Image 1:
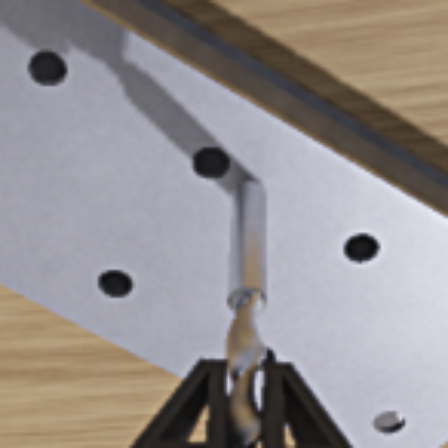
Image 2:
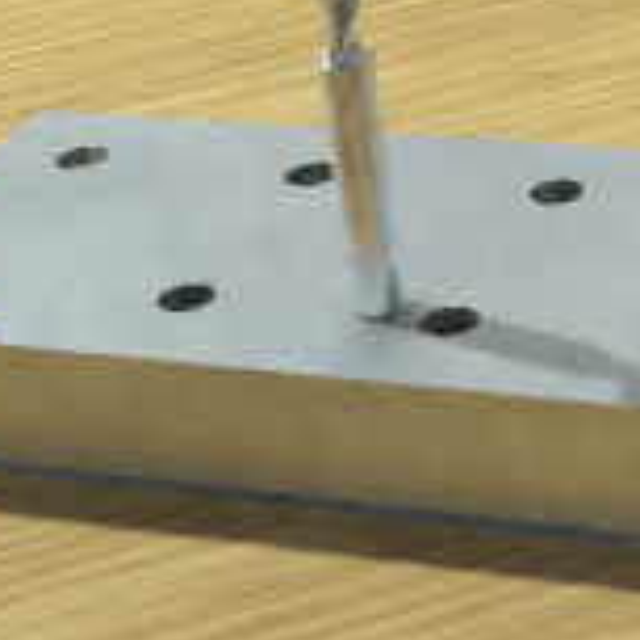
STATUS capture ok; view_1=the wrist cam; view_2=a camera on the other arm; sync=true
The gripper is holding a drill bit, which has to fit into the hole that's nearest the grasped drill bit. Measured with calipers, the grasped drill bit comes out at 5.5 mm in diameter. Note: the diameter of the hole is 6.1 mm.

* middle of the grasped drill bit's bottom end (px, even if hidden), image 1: (249, 194)
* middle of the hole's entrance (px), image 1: (210, 163)
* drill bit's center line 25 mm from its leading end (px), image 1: (247, 293)
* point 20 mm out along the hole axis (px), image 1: (205, 238)
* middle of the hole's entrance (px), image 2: (449, 321)
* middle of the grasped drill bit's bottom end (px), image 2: (380, 306)
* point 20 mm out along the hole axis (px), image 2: (425, 136)
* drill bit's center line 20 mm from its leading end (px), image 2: (354, 124)
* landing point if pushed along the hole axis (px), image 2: (380, 308)
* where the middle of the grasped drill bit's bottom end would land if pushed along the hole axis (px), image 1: (249, 193)
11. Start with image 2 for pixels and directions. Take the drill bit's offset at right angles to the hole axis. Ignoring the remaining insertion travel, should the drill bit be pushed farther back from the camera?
No.
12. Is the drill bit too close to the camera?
No.
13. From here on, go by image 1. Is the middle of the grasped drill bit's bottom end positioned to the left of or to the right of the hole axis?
right
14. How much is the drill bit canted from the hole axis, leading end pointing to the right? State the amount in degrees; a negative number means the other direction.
0.0
